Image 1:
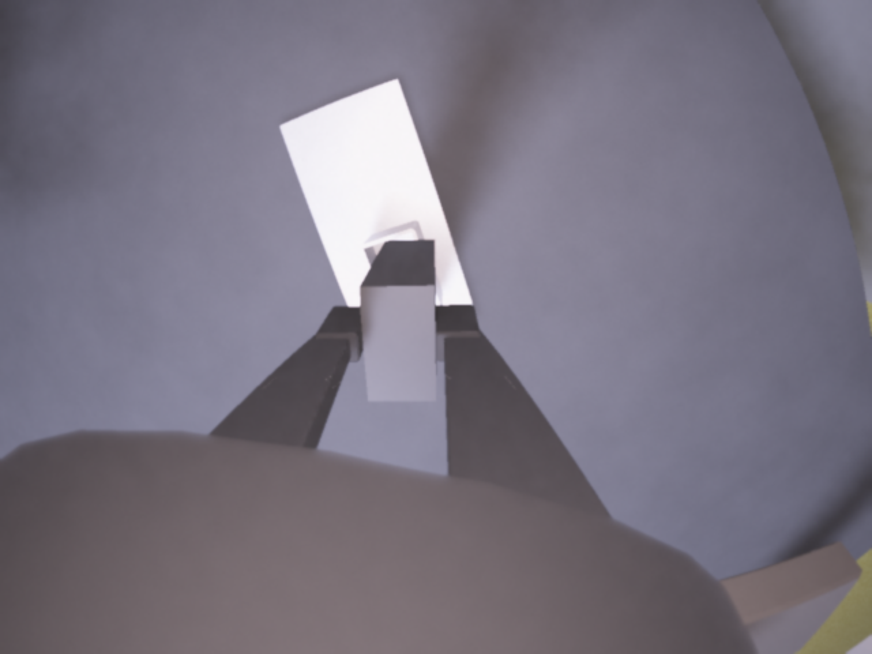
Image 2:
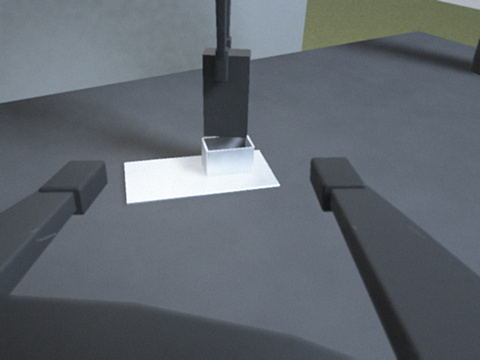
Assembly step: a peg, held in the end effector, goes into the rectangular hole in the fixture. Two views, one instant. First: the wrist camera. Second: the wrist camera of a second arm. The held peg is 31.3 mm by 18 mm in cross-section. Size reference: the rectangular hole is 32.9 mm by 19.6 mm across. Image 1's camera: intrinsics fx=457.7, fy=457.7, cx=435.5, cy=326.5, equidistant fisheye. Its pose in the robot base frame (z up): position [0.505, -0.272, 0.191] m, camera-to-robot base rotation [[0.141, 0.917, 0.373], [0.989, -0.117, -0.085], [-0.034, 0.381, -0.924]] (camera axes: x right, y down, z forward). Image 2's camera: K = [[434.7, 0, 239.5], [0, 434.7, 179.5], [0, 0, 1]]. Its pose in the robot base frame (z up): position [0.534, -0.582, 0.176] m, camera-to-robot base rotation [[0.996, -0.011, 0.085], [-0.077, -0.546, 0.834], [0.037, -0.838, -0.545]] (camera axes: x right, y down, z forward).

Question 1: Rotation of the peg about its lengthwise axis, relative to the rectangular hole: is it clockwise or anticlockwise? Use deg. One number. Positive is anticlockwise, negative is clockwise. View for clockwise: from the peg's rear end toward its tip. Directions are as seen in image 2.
-17

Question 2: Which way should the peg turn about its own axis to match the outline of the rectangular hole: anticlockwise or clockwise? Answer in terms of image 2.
anticlockwise

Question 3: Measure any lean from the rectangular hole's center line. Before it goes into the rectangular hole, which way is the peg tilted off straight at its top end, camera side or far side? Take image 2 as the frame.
Far side

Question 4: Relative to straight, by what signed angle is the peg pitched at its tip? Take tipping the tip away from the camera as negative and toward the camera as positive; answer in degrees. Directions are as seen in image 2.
+2°

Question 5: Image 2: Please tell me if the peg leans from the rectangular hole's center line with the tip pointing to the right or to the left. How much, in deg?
right, 1 deg

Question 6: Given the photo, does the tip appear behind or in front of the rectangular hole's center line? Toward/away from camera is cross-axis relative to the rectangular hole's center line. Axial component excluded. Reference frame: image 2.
behind

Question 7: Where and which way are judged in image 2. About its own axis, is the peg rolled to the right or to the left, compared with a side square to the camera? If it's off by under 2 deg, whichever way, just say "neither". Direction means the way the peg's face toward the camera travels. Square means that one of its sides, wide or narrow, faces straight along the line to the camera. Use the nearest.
left

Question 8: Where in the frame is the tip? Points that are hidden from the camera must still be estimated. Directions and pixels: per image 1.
(411, 281)

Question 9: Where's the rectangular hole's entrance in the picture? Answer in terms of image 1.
(401, 280)

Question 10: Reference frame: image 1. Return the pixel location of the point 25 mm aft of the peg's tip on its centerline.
(407, 303)

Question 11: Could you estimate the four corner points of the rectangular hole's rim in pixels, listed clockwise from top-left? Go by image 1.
(362, 248), (411, 232), (438, 311), (392, 325)

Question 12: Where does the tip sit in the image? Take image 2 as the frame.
(226, 131)

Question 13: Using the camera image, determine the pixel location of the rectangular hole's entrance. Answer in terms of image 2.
(227, 142)

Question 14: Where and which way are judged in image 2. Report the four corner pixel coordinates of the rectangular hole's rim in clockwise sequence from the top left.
(203, 138), (245, 134), (252, 146), (208, 151)

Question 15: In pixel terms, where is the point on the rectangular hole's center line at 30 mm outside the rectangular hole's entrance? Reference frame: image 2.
(228, 104)

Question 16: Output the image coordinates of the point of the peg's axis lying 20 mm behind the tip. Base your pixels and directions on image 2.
(226, 106)

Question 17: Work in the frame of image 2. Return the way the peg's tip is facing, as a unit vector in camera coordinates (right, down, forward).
[-0.03, 0.86, 0.52]

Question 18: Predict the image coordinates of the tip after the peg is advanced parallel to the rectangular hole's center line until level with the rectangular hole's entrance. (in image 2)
(226, 139)

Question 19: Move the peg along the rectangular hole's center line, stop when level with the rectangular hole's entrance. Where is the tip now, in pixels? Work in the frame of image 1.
(412, 276)
